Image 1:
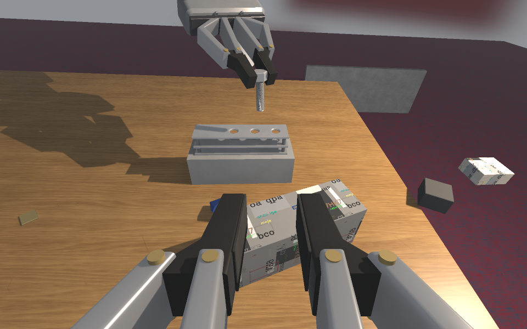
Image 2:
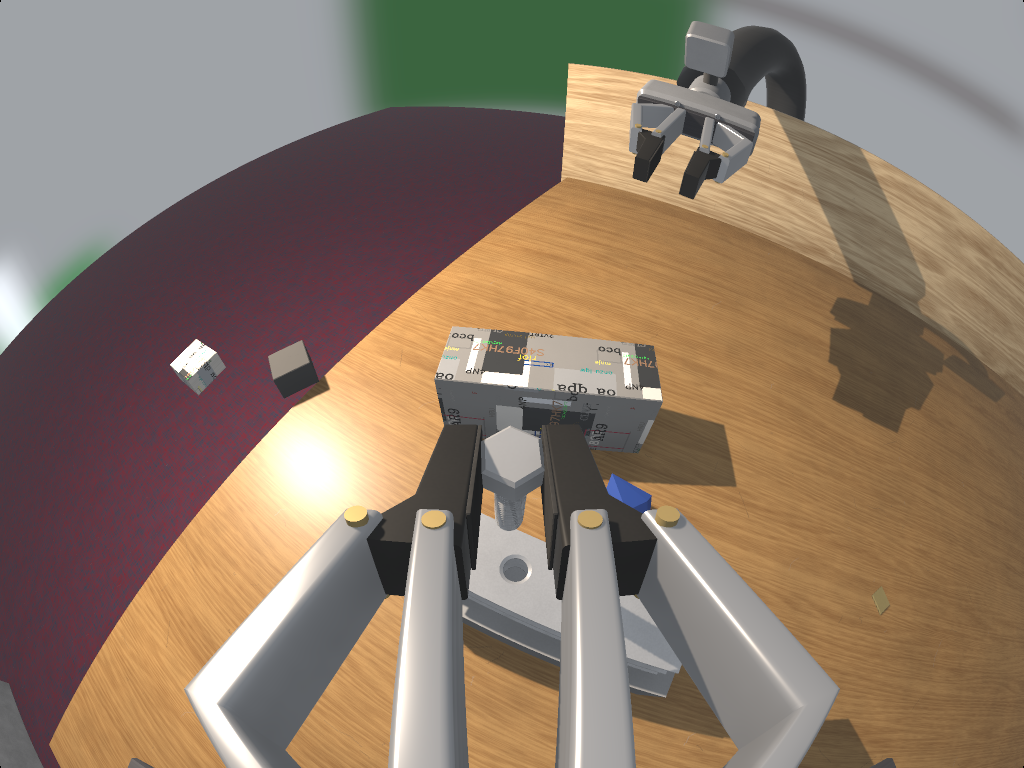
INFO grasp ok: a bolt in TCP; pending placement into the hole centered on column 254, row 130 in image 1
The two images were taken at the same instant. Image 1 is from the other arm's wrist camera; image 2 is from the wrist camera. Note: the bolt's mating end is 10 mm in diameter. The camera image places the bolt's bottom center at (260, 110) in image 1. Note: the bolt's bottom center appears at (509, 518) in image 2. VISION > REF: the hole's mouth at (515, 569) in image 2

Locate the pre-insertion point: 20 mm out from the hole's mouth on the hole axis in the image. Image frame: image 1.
(254, 117)

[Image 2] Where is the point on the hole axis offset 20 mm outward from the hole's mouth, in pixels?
(516, 556)

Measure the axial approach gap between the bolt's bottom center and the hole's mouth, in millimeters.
35

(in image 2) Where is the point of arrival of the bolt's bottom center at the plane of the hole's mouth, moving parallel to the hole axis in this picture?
(508, 547)

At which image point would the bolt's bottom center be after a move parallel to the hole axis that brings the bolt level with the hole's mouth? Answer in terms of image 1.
(259, 133)

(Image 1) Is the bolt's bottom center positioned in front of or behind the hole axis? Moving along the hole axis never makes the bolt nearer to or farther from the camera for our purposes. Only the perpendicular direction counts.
in front

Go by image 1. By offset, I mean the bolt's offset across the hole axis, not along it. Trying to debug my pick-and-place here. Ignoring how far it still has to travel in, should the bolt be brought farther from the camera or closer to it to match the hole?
Farther

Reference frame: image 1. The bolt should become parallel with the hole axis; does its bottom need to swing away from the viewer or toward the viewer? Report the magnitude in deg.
1° away

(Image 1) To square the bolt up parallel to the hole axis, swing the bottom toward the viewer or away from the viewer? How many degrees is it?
1° away

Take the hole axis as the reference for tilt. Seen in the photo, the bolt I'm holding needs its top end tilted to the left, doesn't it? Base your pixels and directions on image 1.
No

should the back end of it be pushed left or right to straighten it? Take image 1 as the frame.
right

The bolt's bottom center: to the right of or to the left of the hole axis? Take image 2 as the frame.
left
